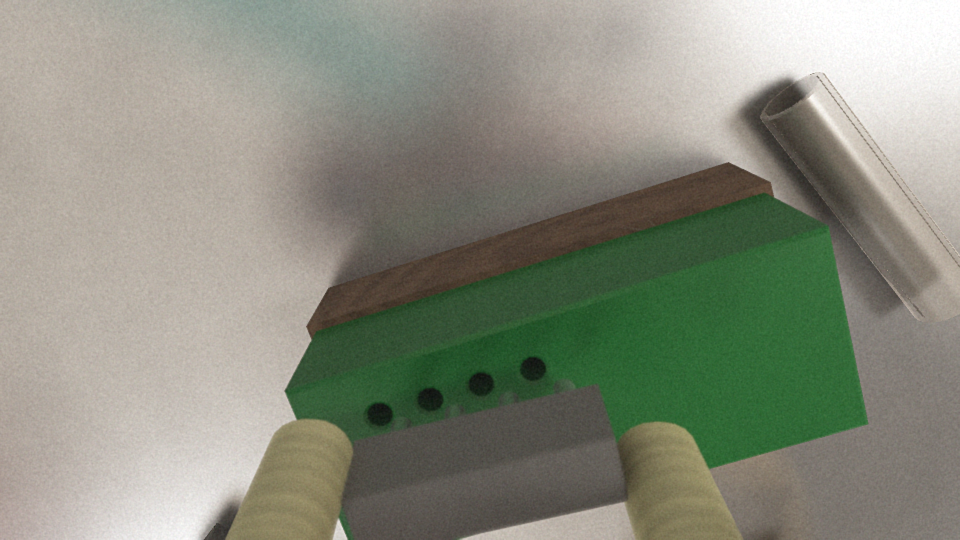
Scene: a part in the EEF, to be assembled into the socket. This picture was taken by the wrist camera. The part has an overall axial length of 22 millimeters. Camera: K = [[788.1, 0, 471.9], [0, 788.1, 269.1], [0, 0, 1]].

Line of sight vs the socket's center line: 25 degrees
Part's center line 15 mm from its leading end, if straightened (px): [484, 461]
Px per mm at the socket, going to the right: 6.7
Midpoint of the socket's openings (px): [455, 393]
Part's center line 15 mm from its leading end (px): [483, 466]
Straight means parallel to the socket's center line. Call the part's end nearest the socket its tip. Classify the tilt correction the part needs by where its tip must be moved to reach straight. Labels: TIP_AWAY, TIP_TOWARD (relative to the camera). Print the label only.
TIP_AWAY
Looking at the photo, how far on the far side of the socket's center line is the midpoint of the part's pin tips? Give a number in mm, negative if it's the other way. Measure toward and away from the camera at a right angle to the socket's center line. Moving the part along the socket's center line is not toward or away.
0
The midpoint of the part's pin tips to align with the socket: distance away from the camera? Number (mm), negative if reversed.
0
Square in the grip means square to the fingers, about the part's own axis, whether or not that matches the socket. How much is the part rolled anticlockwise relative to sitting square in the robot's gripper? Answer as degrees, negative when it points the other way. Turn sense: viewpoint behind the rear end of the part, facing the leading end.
15
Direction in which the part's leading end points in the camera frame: [0.00, -0.33, 0.94]
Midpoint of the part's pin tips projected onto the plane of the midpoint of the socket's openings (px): [482, 396]
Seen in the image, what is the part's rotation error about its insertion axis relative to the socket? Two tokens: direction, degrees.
clockwise 3
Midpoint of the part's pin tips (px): [482, 407]
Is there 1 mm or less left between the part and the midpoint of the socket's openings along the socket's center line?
No
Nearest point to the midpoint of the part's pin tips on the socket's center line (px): [455, 404]
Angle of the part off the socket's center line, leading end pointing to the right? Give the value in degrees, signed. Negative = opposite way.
0
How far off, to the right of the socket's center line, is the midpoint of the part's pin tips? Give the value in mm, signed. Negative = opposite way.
4
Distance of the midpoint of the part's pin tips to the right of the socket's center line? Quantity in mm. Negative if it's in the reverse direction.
4
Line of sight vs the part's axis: 29 degrees
